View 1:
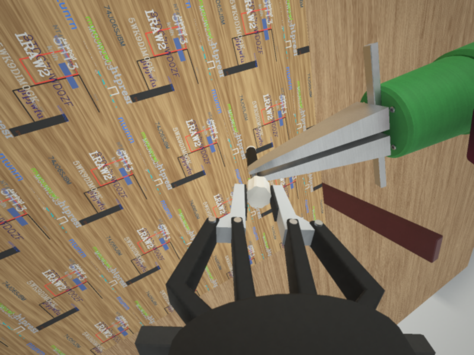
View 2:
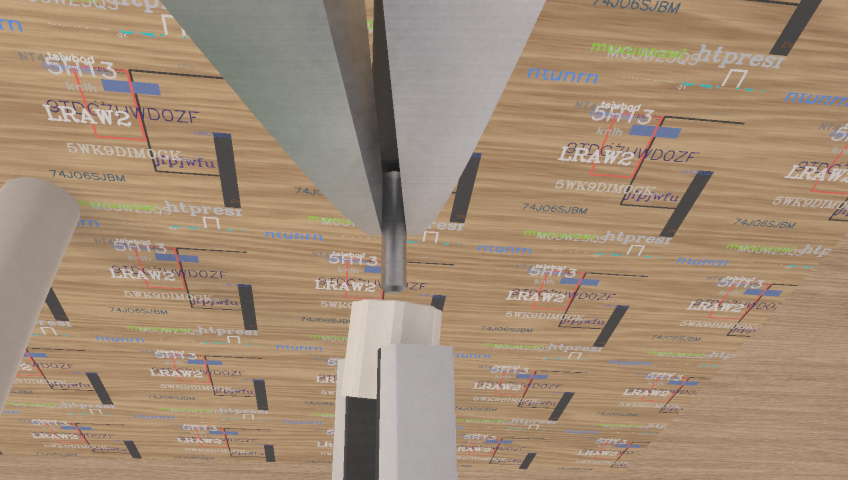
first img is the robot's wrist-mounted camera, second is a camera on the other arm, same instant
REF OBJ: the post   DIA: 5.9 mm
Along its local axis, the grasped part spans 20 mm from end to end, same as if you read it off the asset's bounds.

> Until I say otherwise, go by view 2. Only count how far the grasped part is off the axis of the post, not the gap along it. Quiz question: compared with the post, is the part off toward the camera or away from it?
Toward it
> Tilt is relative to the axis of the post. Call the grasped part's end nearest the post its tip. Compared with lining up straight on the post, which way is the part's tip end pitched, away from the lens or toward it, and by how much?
Toward the lens, 2.5°
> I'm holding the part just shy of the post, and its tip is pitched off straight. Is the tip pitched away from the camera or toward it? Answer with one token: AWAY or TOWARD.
TOWARD
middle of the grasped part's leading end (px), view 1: (258,185)
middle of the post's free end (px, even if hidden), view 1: (255,183)
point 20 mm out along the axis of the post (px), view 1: (257,196)
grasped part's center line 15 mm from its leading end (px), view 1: (258,194)
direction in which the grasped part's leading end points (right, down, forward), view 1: [0.08, -0.40, 0.91]
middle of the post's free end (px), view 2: (393,292)
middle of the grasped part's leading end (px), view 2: (397,306)
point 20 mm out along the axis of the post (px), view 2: (392,382)
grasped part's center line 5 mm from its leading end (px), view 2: (394,328)
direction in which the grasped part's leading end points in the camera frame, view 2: [0.09, -0.97, 0.23]
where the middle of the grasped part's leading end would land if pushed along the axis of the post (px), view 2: (397,291)
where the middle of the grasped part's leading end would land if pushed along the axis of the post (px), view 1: (257,184)
